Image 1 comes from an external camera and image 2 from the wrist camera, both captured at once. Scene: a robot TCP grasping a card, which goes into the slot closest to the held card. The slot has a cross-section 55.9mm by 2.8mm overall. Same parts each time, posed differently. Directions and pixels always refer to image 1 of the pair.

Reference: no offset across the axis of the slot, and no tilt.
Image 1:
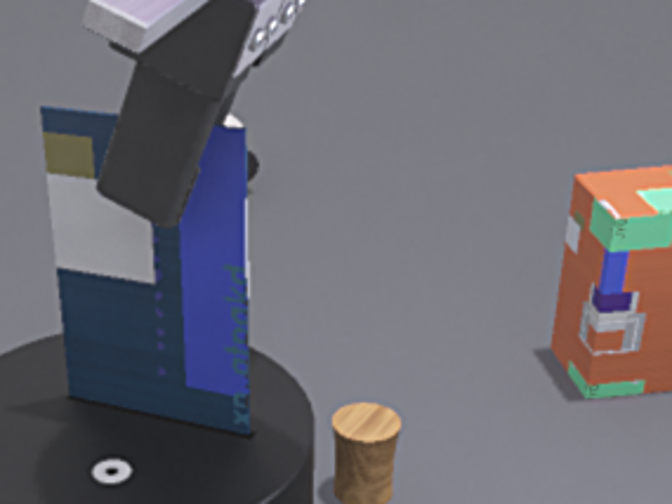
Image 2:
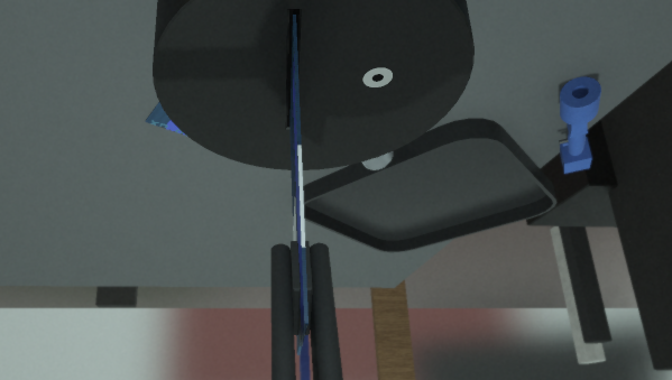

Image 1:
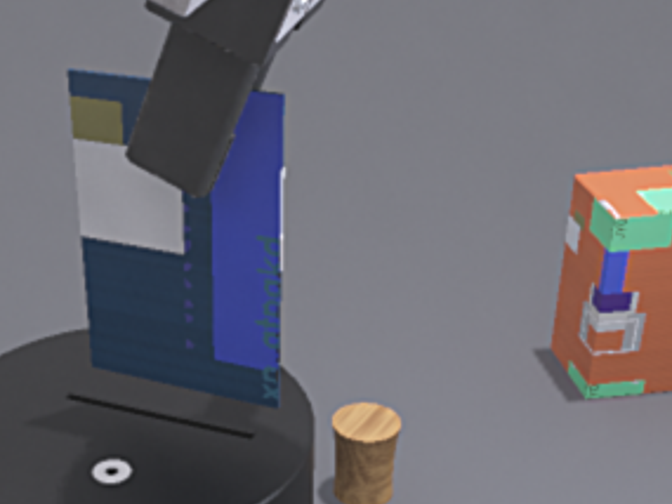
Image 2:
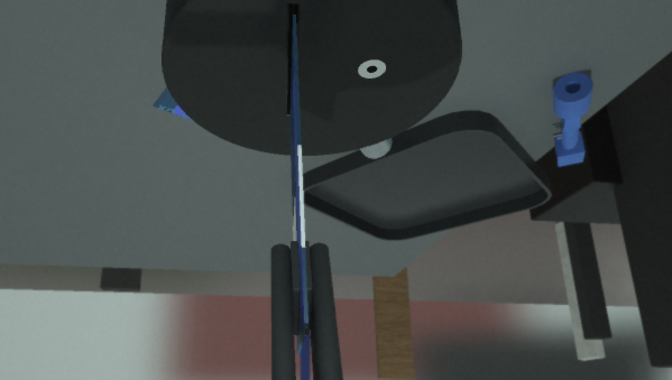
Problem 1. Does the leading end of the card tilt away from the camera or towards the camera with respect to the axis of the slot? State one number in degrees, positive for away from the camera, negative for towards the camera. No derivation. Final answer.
2

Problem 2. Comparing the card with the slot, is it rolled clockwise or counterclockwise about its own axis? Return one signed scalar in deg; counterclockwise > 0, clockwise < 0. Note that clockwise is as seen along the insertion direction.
0

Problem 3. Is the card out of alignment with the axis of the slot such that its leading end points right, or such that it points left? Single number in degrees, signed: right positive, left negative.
0

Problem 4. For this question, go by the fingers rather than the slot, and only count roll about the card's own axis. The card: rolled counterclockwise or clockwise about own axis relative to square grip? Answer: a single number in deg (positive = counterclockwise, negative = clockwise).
0

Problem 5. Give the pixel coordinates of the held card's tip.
(182, 387)

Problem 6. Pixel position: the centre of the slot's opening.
(156, 414)

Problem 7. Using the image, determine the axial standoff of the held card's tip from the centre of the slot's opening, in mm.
10.8 mm
